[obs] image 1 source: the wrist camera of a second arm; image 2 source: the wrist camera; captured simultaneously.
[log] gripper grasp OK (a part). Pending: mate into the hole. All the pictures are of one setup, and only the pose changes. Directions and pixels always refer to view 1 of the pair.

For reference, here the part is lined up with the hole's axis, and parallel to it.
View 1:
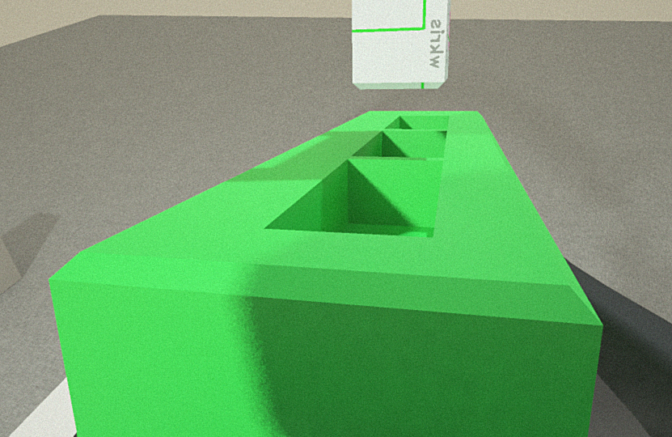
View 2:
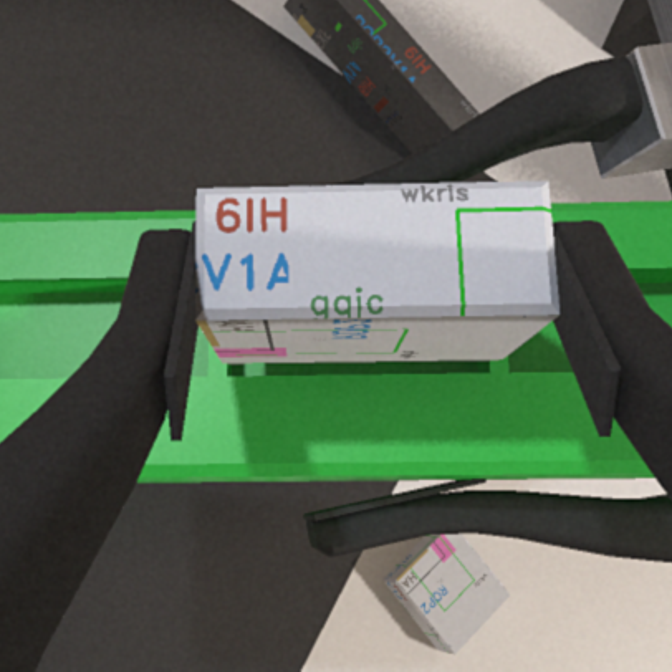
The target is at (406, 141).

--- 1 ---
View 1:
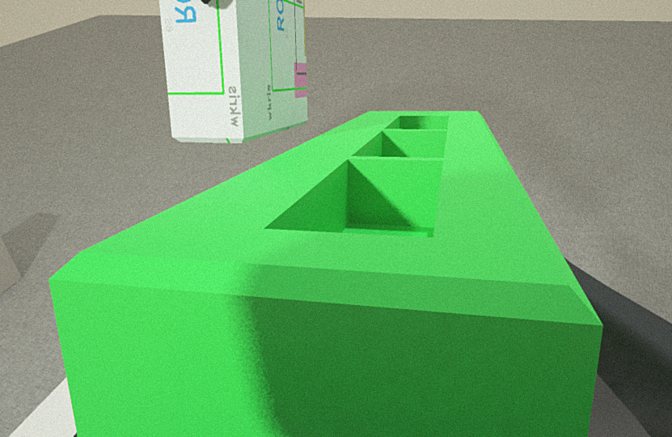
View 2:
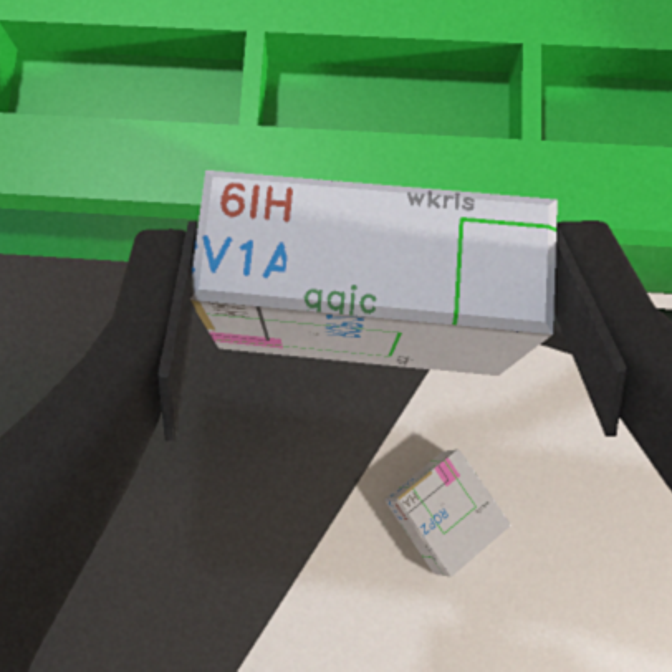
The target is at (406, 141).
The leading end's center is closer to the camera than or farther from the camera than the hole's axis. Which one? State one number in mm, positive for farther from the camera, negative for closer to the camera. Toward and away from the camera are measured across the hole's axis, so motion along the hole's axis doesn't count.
11
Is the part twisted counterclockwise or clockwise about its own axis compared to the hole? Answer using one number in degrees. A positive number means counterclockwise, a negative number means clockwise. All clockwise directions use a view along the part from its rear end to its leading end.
-2
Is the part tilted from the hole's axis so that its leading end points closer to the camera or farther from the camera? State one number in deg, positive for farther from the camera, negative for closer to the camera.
0
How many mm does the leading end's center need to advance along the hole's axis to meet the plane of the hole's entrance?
1 mm

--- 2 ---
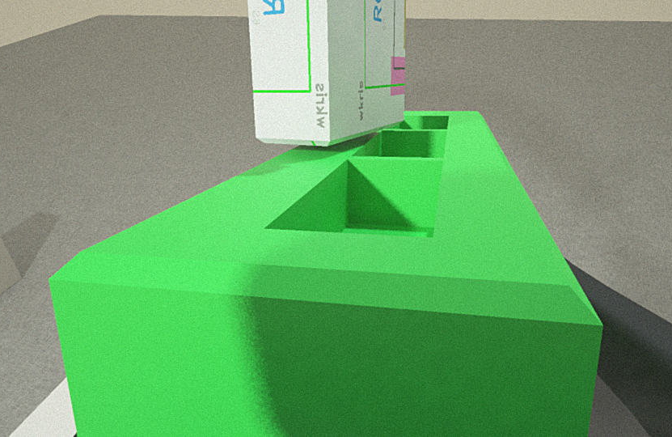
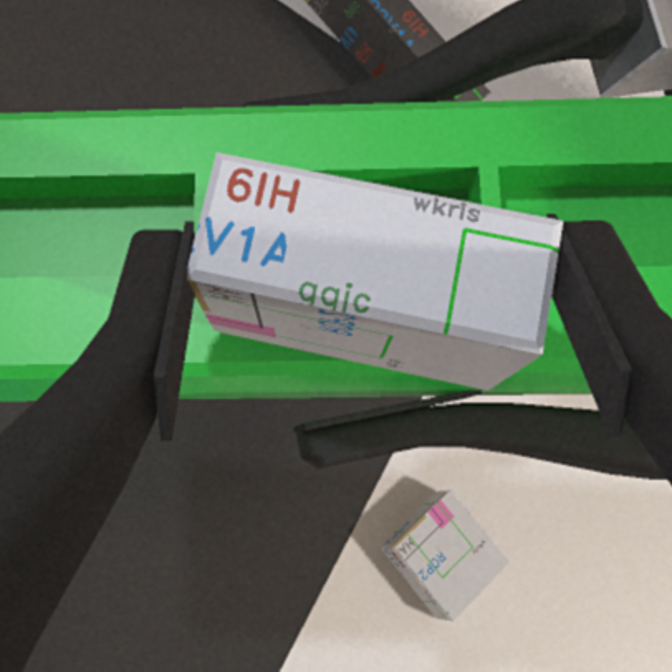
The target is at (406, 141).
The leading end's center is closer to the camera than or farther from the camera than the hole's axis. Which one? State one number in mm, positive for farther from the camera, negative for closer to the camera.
1
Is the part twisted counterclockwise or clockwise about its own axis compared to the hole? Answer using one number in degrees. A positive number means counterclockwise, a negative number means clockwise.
-13
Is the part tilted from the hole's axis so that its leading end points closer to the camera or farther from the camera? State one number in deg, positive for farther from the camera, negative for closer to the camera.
0
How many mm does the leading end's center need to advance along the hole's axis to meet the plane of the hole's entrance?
2 mm

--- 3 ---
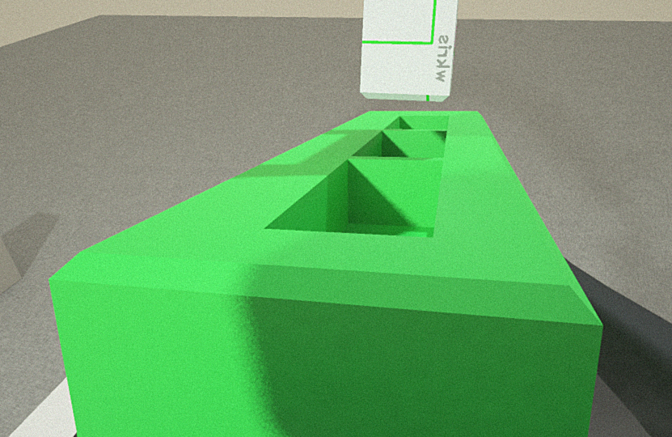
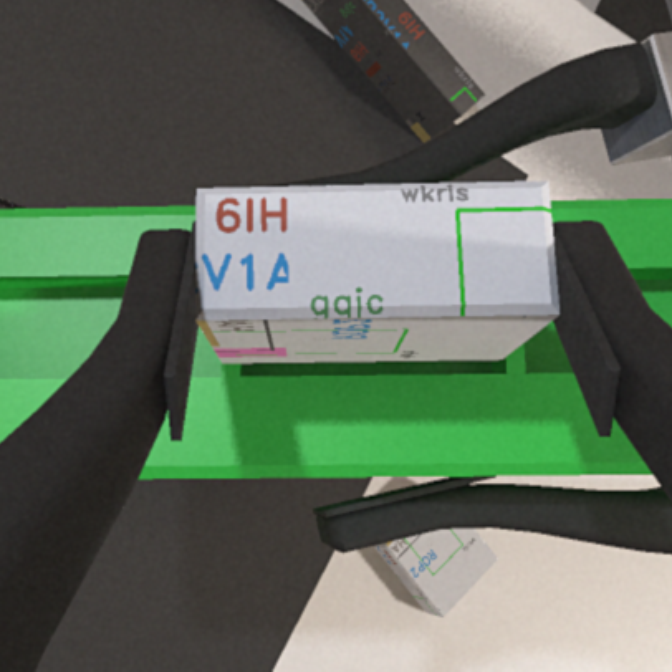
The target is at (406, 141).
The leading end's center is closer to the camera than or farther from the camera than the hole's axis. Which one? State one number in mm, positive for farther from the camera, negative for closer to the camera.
2
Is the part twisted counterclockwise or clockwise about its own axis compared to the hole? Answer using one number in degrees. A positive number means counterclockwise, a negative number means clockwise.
0
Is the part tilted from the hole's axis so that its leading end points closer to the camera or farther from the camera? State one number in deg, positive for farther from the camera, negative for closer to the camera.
-1
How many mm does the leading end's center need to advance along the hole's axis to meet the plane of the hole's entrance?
8 mm
